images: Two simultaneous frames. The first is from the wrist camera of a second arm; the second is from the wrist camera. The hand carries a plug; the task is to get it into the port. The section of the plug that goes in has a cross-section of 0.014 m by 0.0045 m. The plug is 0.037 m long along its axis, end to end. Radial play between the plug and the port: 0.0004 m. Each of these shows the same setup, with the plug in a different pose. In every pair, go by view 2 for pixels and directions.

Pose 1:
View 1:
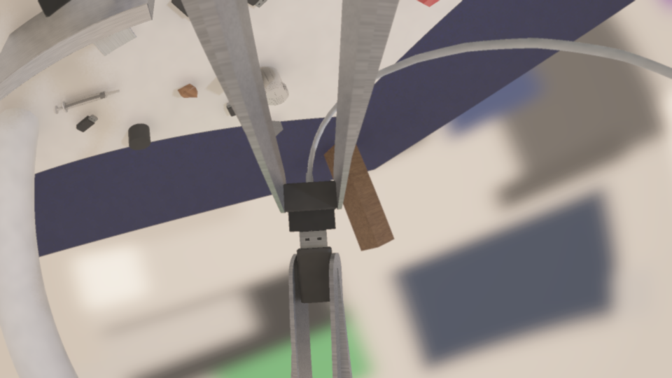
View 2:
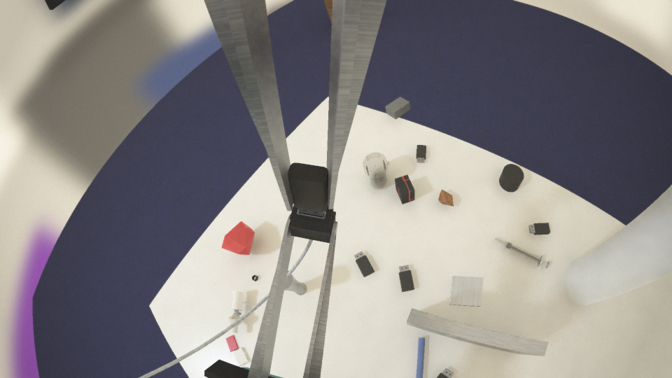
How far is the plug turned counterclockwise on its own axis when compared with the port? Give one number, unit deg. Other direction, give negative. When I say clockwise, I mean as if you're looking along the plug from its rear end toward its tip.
0
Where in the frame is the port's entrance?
(311, 211)
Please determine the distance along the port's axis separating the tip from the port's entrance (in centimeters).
0.02 cm

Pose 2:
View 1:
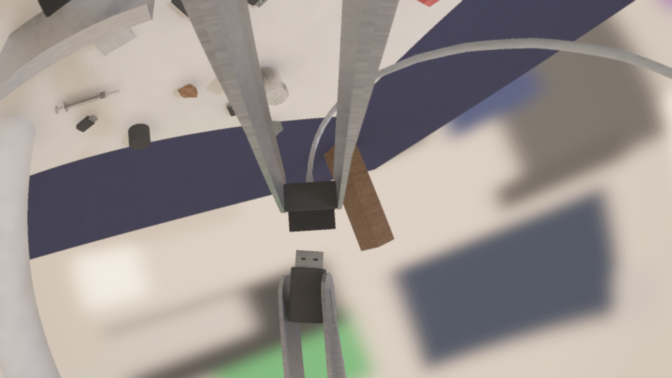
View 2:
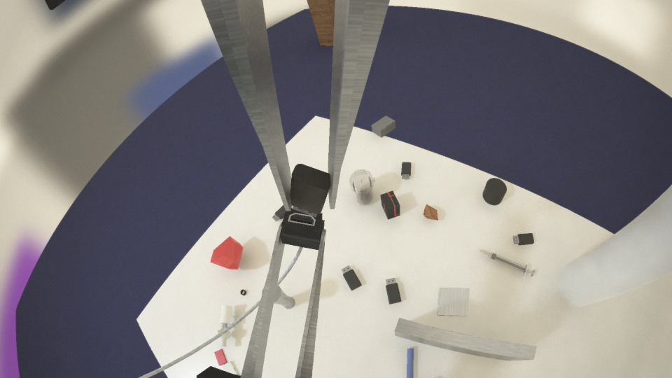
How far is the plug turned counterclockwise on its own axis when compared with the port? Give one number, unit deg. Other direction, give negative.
-7
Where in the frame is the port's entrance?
(302, 218)
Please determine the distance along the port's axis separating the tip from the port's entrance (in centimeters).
1.06 cm
